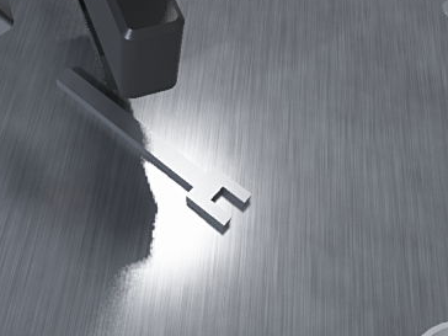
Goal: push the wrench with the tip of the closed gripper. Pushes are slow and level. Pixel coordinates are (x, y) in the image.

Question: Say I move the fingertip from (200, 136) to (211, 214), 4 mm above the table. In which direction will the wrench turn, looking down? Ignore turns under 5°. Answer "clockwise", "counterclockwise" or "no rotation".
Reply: clockwise
